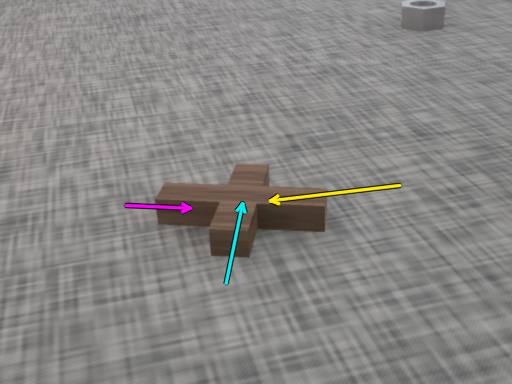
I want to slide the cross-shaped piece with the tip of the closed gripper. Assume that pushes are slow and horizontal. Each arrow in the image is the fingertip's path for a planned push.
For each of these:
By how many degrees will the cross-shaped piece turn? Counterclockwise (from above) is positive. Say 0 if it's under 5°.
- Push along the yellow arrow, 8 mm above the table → -19
